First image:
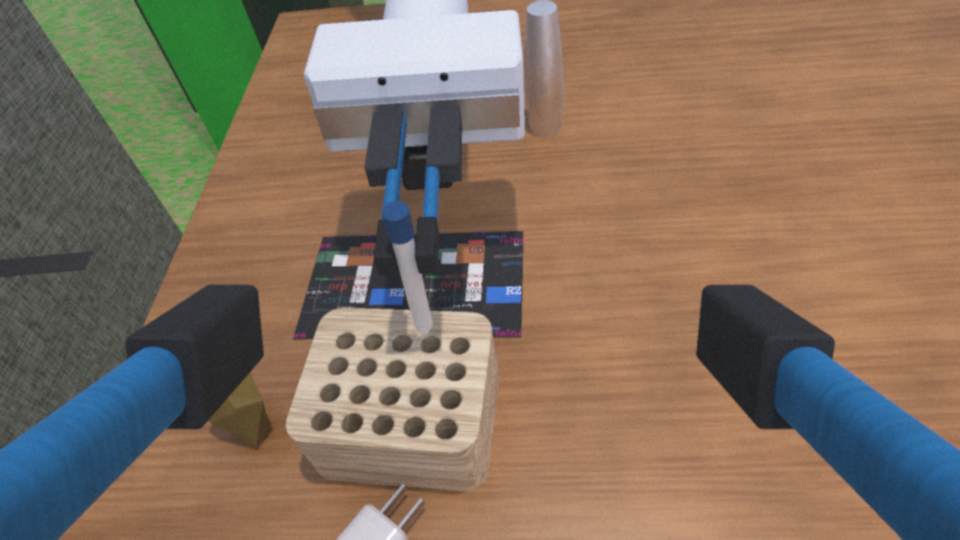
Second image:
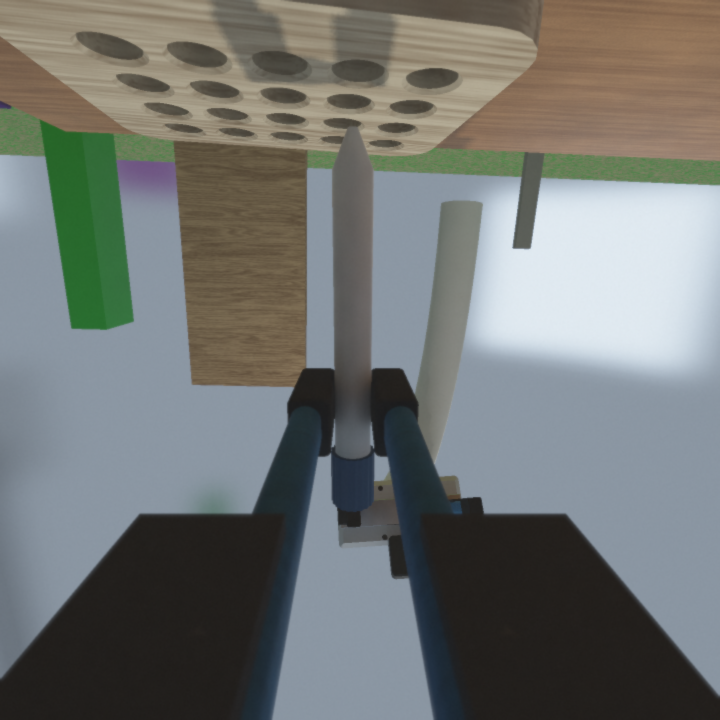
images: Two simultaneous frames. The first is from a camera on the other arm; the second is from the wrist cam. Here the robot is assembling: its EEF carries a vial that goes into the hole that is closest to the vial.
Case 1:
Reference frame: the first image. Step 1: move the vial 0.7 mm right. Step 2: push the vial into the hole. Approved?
Yes. It's already straight, so go ahead.
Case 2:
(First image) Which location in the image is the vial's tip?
(425, 333)
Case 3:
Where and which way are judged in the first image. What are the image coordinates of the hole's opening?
(430, 343)
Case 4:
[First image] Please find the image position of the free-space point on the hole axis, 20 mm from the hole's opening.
(423, 322)
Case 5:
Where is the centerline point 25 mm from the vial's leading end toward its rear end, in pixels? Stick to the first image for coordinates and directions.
(418, 305)
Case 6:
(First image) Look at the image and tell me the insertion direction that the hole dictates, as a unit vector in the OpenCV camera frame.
[0.10, 0.64, 0.76]
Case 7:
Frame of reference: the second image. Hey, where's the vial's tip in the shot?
(352, 128)
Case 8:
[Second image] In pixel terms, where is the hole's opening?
(357, 75)
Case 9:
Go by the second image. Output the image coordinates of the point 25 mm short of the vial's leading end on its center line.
(352, 247)
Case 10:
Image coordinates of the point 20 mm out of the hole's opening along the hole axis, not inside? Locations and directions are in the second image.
(354, 177)
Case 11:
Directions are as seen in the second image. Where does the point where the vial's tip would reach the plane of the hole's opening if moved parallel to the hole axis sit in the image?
(354, 75)
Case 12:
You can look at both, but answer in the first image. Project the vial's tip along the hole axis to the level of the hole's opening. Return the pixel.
(428, 343)
